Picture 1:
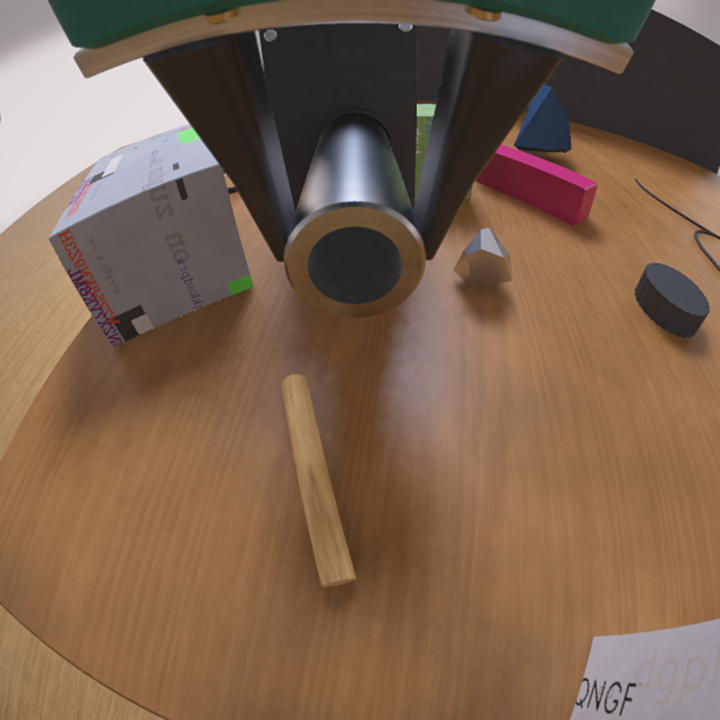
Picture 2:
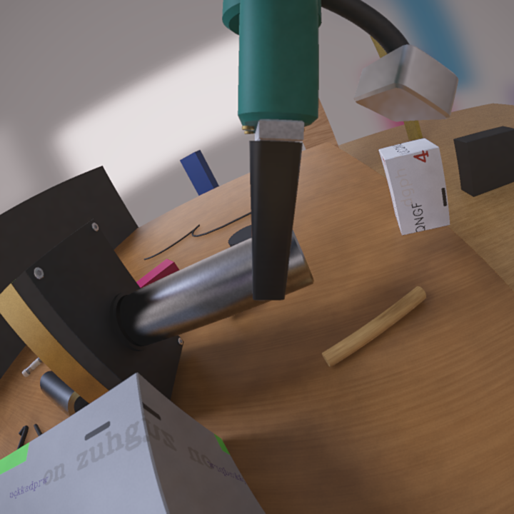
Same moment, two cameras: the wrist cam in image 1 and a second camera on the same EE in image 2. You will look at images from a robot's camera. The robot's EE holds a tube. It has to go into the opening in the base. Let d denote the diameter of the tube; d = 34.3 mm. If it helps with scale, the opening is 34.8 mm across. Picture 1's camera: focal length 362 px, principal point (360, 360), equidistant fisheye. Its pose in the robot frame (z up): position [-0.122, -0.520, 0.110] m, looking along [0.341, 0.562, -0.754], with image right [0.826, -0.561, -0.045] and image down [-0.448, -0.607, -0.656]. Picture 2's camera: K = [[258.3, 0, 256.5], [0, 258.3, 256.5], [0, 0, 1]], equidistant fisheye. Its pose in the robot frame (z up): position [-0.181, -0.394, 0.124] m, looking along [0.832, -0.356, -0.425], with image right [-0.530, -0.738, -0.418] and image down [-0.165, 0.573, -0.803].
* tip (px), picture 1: (353, 147)
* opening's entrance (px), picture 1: (355, 145)
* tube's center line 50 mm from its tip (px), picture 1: (354, 182)
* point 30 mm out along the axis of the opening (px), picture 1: (356, 163)
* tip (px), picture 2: (139, 319)
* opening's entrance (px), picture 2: (135, 320)
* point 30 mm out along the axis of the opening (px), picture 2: (171, 305)
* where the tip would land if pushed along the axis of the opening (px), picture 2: (134, 321)
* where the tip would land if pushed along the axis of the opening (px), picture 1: (353, 145)
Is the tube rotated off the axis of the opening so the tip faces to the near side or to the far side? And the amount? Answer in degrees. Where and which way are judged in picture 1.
0°
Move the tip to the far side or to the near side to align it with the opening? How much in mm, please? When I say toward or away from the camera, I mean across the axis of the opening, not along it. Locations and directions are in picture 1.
0.0 mm
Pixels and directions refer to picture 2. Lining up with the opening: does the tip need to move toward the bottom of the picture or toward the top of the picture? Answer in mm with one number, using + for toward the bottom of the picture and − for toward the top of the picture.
-0.4
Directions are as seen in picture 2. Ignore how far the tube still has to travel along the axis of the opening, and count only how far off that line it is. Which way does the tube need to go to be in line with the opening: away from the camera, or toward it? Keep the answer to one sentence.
It needs to go away from the camera.
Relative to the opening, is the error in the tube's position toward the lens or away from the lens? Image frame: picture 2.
Toward the lens
